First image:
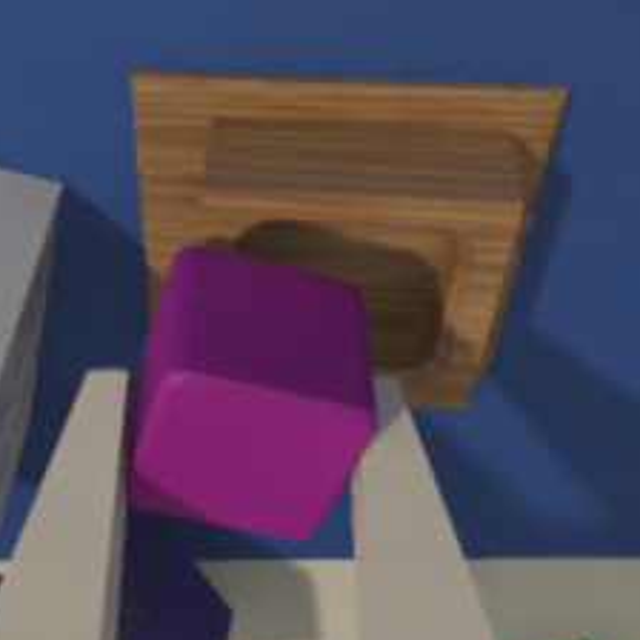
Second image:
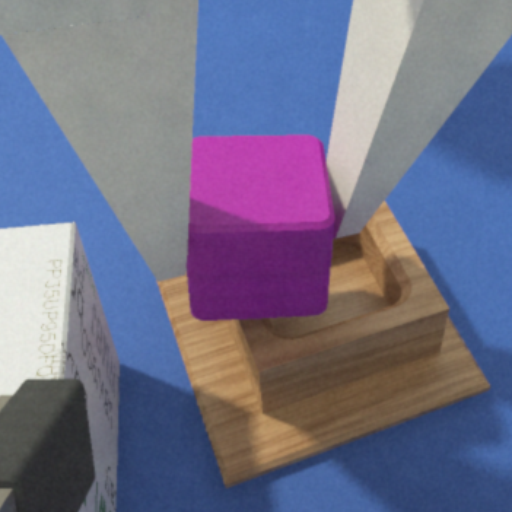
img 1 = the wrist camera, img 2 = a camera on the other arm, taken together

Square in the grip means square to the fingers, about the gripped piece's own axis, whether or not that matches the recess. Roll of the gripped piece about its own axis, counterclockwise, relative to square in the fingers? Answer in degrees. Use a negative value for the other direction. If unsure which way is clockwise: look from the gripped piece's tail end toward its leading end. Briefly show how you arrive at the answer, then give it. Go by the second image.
Across its leading end, its midline runs from (196, 273) to (317, 269)
Square in the fingers, that would run from (198, 286) to (314, 257)
So it's rolled about 16° clockwise
Final answer: -16
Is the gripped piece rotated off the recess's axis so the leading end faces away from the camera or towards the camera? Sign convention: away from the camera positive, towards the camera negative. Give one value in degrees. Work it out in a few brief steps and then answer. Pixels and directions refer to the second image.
If it were straight, the gripped piece would be seen about 39° from end-on
It's seen about 43° from end-on
Its tail end leans 43 - 39 = 4° away from the camera, so its leading end points towards the camera
Final answer: -4
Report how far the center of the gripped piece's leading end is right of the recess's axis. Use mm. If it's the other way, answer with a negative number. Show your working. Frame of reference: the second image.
Leading end at (257, 271), recess at (320, 263)
Gap along the axis ≈ 4.2 mm
Pushed straight in, it lands at (258, 284)
Its miss has a component of 62.1 px left
Scale that way ≈ 5.02 px/mm
Offset = 62.1 / 5.02 = 12.4 mm
Final answer: -12.4
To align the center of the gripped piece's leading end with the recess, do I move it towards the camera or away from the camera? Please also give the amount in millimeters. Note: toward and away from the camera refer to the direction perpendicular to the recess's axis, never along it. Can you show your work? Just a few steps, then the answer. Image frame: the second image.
The second image: leading end at (257, 271), recess at (320, 263)
The first image: leading end at (246, 328), recess at (346, 309)
Let g be the gap along the axis, d the offset away from the second image's camera, and s the offset to the right in the second image
s ≈ -12.4 mm
In the second image it looks -1.6 mm out along the axis: 0.63 g + 0.78 d + 0.05 s = -1.6
In the first image it looks 2.6 mm out along the axis: 0.71 g - 0.65 d + 0.28 s = 2.6
Solving: g = 4.3 mm, d = -4.7 mm
Final answer: Away, 4.7 mm
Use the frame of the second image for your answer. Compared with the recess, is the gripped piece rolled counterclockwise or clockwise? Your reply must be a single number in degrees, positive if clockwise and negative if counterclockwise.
+16
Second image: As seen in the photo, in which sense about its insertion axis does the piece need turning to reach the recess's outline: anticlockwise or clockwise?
anticlockwise
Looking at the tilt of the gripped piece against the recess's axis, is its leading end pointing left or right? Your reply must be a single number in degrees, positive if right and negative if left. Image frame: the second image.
-2
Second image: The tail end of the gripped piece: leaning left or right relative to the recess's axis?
Right
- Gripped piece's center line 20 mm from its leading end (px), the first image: (245, 441)
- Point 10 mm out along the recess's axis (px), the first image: (345, 364)
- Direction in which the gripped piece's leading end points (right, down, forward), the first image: [0.04, -0.69, 0.72]
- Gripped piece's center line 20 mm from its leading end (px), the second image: (257, 194)
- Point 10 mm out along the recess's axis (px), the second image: (320, 231)
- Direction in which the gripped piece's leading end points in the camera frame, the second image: [-0.09, 0.72, 0.69]
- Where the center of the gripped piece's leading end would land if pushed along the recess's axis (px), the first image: (249, 307)
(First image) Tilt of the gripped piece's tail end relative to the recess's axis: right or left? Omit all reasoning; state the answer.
Right
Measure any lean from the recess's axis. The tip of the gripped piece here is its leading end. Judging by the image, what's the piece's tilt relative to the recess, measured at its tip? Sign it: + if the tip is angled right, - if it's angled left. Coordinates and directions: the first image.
-4°
